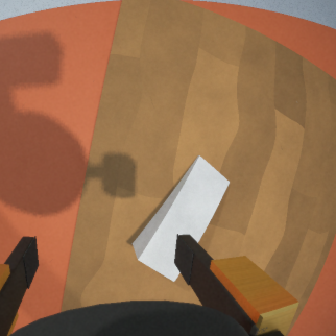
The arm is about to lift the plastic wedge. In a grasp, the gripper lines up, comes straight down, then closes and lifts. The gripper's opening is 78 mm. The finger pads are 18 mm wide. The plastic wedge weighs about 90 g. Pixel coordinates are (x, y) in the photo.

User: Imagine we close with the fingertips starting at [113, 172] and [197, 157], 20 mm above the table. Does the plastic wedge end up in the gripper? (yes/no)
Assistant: no
